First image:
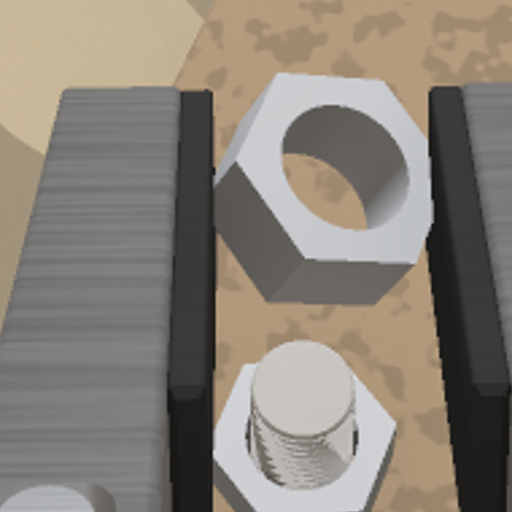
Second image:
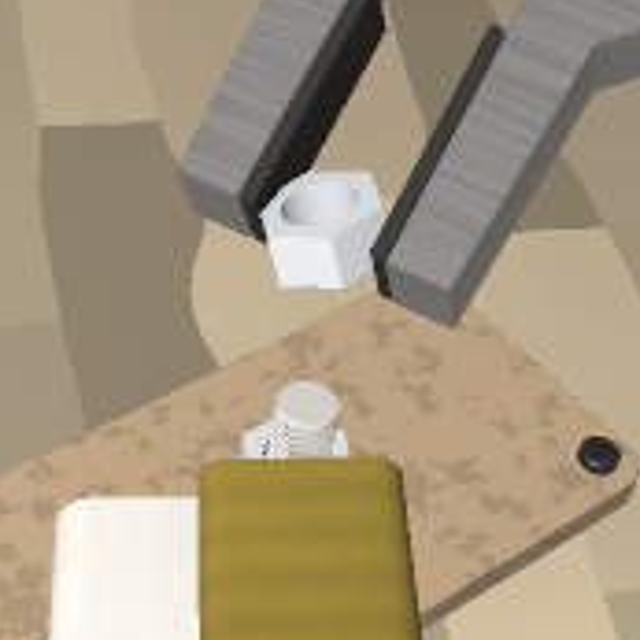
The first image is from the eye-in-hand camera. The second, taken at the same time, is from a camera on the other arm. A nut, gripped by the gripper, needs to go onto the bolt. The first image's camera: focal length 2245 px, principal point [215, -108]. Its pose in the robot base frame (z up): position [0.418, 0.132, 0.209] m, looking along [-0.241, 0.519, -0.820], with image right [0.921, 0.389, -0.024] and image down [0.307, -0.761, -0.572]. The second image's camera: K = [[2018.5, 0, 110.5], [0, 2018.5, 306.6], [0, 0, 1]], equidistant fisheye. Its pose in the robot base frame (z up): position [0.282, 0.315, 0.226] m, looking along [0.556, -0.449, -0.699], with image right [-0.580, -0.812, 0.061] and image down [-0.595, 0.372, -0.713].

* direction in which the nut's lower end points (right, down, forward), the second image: [0.26, 0.81, 0.53]
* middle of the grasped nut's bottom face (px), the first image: [304, 213]
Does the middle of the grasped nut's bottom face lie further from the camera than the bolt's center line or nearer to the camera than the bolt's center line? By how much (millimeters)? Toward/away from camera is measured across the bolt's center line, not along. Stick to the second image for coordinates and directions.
nearer, 1.4 mm
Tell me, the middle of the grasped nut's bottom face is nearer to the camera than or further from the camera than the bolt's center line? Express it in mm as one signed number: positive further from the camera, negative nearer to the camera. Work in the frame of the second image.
-1.4
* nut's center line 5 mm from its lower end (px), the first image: [334, 179]
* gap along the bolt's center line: 25.2 mm
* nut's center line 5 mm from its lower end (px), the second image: [322, 217]
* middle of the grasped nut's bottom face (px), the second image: [332, 255]
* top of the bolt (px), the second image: [308, 403]
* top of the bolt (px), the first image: [302, 388]
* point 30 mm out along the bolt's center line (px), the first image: [306, 201]
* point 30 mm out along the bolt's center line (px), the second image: [343, 215]
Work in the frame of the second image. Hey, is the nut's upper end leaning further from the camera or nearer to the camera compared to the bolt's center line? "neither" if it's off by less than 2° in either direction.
further
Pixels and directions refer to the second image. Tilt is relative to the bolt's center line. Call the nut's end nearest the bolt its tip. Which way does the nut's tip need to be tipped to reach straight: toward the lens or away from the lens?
Away from the lens, by 7°.
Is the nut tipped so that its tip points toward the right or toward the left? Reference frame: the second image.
Its tip points toward the right.
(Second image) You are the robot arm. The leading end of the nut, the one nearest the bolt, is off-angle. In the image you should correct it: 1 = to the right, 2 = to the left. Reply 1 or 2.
2
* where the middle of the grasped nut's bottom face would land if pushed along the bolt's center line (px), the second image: [303, 410]
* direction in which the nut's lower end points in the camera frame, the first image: [-0.35, 0.54, 0.76]
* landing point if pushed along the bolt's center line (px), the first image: [301, 369]
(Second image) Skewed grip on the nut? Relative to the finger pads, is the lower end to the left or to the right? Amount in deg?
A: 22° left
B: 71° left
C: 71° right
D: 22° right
D
